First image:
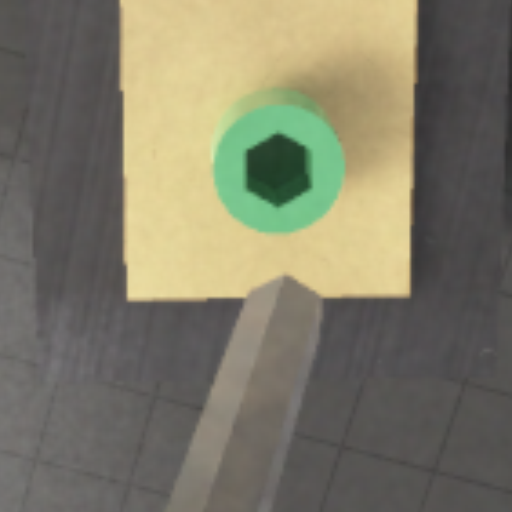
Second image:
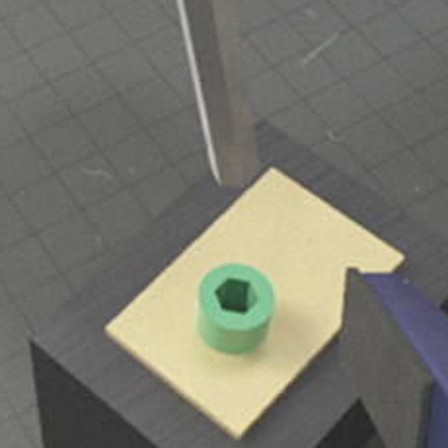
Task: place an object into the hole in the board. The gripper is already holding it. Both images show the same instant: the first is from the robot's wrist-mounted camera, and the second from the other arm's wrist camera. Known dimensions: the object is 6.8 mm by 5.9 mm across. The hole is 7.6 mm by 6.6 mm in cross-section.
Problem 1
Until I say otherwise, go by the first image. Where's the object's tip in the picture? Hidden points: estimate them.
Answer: (285, 310)
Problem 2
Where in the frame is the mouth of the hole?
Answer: (278, 170)
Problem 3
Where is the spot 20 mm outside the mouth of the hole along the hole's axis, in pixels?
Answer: (290, 217)
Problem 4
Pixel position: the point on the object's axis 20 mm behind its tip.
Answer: (252, 410)
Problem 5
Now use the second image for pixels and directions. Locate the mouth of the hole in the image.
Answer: (236, 295)
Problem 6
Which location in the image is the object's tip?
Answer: (236, 171)
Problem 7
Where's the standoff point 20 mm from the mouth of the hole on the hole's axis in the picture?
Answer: (247, 231)
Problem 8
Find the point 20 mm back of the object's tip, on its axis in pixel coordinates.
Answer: (218, 75)
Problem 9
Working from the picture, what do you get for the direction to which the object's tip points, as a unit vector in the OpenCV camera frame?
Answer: [0.24, 0.58, 0.77]
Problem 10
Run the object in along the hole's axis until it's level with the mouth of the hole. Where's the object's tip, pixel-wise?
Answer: (216, 304)
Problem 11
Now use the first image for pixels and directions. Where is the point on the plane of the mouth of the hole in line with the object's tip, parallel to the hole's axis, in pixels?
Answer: (264, 204)
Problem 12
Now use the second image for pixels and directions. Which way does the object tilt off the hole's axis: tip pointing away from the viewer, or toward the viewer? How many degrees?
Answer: 1° toward
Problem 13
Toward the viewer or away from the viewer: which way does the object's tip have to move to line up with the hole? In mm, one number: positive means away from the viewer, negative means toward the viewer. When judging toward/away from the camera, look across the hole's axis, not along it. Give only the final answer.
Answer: 2
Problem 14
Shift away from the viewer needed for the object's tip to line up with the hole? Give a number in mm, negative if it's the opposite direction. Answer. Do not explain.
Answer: 2
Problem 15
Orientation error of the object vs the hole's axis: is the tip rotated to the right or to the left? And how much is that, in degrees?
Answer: 11° right
